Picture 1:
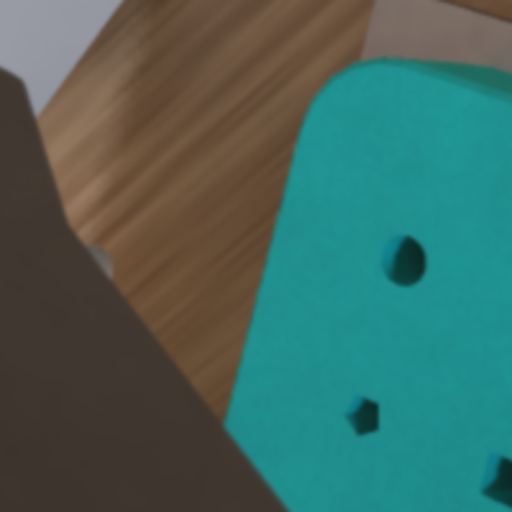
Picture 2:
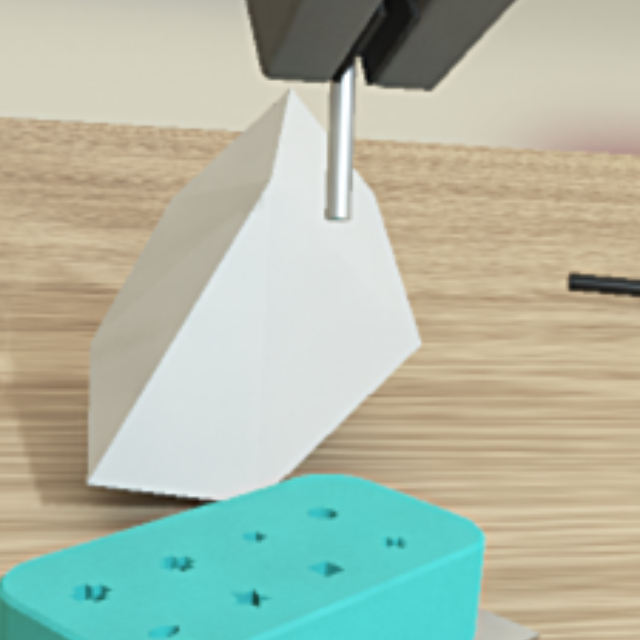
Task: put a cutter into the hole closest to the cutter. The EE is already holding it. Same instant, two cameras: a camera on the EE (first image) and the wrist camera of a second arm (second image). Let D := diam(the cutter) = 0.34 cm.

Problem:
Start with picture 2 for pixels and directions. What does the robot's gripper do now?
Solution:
Tilt the cutter's tail end 2.2° to the right and 13.9° toward the viewer, pivoting on its leading end. Move the cutter 0.9 mm to the right and 0.5 mm toward the viewer. Then guide it straight in.
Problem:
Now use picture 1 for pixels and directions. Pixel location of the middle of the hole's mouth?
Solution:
[403, 260]
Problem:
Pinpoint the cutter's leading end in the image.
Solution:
[97, 273]
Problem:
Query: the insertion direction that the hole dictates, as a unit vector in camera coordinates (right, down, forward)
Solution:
[0.66, 0.13, 0.74]
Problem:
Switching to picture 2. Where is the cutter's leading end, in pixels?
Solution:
[337, 221]
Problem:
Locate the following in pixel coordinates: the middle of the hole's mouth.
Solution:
[322, 513]
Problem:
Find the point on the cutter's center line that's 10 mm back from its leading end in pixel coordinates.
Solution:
[340, 144]
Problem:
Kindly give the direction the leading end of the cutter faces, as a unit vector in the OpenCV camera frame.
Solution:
[-0.04, 1.00, 0.01]
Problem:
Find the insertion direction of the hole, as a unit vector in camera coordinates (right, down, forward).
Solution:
[-0.09, 0.96, 0.25]
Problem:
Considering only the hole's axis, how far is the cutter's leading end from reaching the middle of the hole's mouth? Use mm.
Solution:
40.4 mm
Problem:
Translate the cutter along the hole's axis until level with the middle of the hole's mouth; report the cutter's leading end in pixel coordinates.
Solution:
[315, 511]
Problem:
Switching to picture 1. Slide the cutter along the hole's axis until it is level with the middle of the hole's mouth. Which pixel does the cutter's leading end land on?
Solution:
[391, 259]
